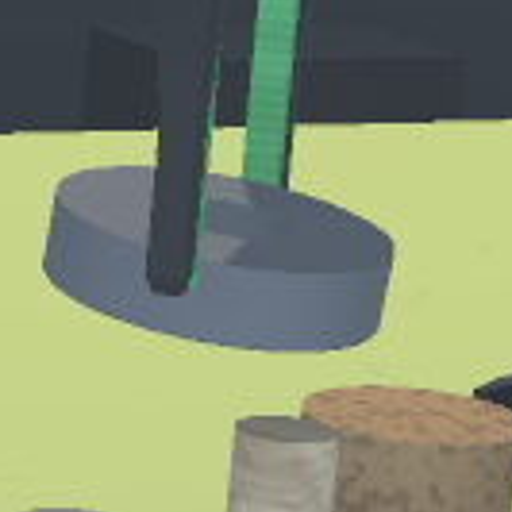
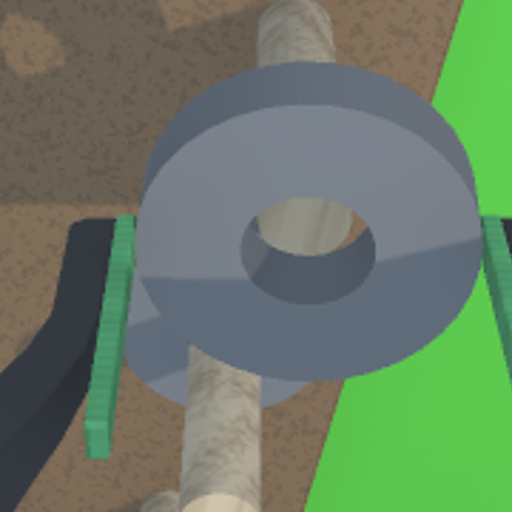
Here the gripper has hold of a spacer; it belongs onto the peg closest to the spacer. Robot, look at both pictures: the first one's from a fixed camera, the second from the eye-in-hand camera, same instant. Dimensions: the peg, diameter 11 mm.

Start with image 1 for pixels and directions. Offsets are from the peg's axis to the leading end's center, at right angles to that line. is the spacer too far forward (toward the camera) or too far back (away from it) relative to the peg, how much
too far back, 1.8 mm
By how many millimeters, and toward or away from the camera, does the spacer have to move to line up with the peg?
1.8 mm toward the camera.
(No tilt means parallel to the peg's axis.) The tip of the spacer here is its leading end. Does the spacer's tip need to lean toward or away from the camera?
It needs to lean toward the camera.
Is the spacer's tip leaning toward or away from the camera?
It's leaning away from the camera.
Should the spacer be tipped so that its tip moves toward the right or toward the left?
Its tip should move toward the right.
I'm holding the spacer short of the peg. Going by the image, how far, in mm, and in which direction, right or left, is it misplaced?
9.2 mm, left
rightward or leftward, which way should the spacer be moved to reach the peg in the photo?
rightward
